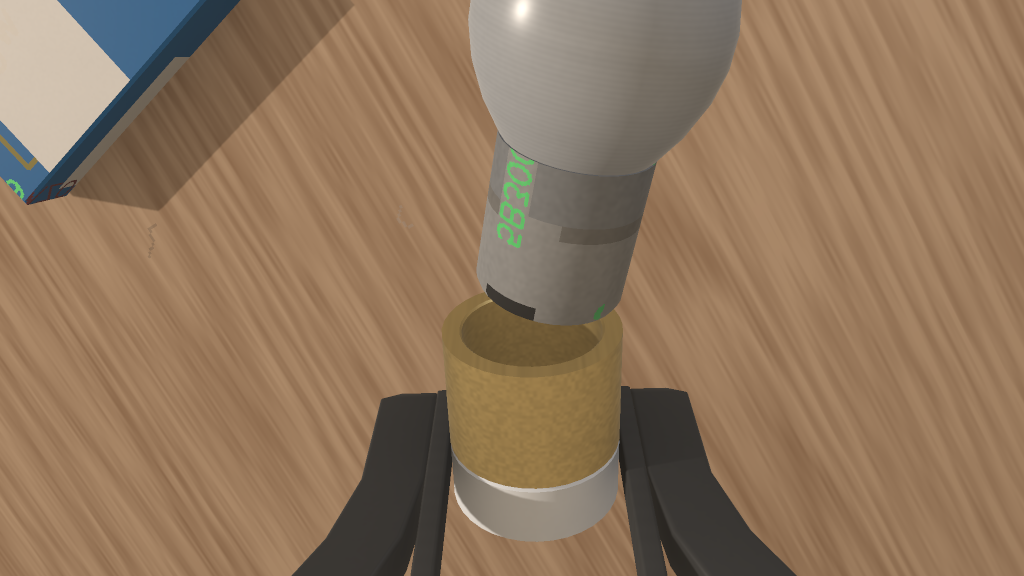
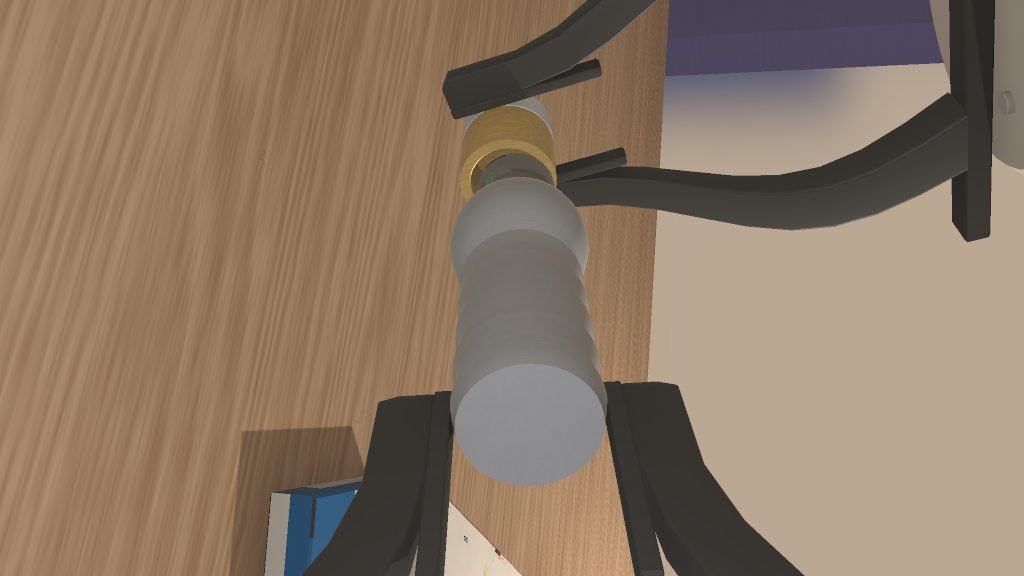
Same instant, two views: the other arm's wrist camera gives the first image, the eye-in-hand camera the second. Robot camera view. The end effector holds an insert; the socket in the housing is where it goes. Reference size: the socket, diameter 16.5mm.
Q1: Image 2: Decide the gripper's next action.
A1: Swing the insert's tail end 11 degrees further from the camera, pivoting on its tip. Shift the insert 1.6 mm to the left and 2.5 mm further from the camera. Then guide it straight in.
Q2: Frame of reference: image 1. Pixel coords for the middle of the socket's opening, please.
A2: [531, 326]
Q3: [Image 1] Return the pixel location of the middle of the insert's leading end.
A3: [548, 284]
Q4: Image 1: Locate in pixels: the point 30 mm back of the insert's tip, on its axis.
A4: [604, 12]
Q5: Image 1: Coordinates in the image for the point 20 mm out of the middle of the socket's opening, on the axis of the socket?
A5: [527, 163]
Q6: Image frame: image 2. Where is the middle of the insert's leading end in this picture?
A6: [515, 189]
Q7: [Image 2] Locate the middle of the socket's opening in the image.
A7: [508, 182]
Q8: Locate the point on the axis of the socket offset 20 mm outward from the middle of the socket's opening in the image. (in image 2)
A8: [508, 235]
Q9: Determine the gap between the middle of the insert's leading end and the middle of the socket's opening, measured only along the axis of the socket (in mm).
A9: 6.7 mm
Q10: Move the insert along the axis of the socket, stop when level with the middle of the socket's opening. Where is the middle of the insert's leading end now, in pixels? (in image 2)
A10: [515, 172]
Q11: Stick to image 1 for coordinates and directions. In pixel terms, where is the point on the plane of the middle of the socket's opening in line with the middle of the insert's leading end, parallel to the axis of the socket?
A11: [549, 336]
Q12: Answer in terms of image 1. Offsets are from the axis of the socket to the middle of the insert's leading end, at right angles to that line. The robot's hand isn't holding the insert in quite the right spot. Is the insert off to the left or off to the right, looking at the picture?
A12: It's off to the right.
